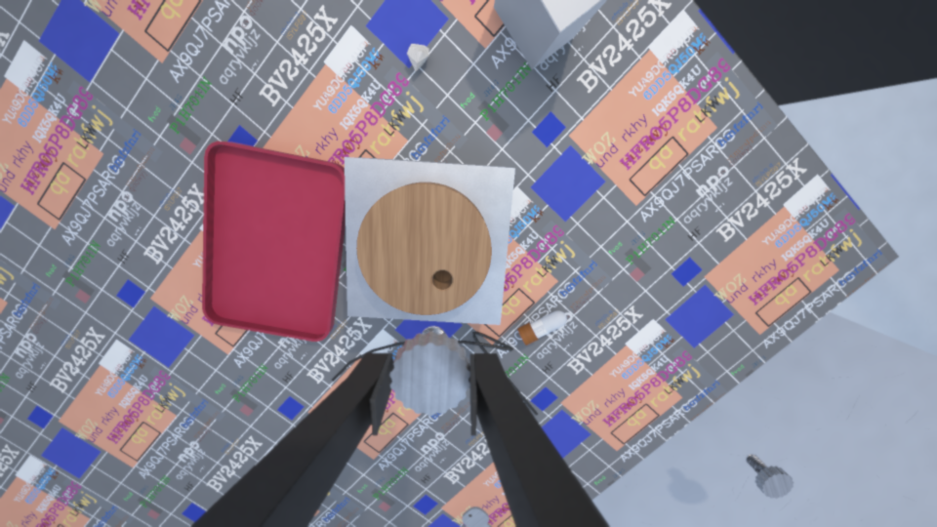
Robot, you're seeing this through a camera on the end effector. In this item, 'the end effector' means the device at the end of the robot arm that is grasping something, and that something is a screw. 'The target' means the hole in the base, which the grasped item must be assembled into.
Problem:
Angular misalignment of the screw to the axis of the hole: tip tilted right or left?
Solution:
Left

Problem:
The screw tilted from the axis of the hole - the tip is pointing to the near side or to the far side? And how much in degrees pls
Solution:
Far side, 1°

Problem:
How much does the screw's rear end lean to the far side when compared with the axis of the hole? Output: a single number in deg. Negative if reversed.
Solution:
-1

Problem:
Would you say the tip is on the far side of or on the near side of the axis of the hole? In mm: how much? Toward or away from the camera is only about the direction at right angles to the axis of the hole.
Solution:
Far side, 3.7 mm

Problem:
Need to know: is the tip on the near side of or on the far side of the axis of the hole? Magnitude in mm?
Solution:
Far side, 3.7 mm
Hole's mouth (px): (442, 280)
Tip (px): (433, 338)
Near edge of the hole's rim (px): (443, 270)
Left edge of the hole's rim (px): (432, 278)
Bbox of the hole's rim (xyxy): [432, 270, 452, 290]
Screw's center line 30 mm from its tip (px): (431, 373)
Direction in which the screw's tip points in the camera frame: [-0.04, -0.25, 0.97]
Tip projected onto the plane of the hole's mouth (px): (442, 286)
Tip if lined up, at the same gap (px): (433, 330)
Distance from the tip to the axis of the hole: 3.7 mm
